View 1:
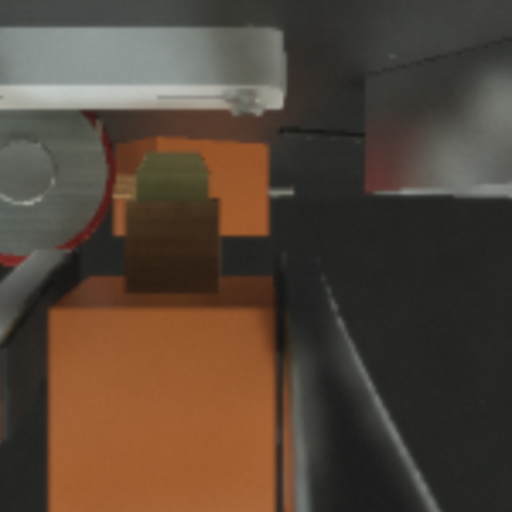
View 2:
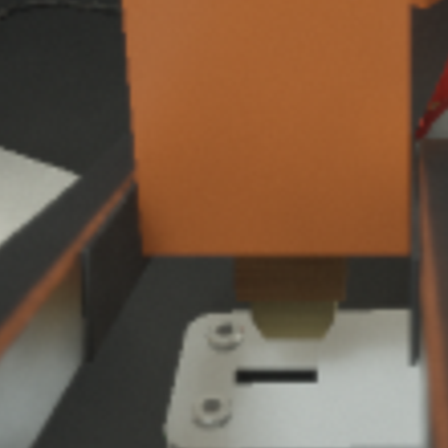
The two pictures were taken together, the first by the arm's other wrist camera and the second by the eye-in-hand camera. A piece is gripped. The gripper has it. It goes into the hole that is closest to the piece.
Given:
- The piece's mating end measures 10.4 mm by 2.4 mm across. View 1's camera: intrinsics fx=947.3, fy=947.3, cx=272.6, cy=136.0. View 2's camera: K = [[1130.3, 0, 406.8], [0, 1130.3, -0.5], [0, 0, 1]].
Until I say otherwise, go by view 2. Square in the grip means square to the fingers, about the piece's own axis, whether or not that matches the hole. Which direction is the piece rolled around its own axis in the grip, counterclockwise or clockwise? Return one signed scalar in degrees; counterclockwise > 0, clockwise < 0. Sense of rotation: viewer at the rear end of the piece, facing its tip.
0
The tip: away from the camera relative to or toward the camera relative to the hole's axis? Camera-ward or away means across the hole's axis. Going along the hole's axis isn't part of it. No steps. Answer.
Toward
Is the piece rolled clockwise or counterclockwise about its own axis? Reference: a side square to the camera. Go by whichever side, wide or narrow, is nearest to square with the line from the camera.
Clockwise
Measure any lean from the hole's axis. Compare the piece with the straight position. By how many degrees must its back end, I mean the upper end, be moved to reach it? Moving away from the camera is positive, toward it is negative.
-6°
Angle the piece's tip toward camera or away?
away
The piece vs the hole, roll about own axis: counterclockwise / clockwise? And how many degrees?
Clockwise, 2°
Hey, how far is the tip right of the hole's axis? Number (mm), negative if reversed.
2.5
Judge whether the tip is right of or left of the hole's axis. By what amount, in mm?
Right, 2.5 mm
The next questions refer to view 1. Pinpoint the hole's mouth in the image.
(194,98)
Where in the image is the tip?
(173,152)
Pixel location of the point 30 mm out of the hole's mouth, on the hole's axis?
(191,308)
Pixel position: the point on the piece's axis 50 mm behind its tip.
(173,505)
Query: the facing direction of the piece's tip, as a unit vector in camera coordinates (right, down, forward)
[0.00, -1.00, 0.00]
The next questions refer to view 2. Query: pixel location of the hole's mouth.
(276,376)
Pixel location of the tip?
(294,335)
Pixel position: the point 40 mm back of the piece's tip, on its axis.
(283,32)
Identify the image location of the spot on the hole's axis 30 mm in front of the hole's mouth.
(265,177)
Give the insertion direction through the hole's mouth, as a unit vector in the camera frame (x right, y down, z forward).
[-0.01, 0.91, 0.40]
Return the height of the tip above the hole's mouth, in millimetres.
8.0 mm
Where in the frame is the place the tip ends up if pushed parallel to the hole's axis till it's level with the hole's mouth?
(296,385)
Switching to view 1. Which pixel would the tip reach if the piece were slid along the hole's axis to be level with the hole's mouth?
(174,96)
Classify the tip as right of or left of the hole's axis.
Left
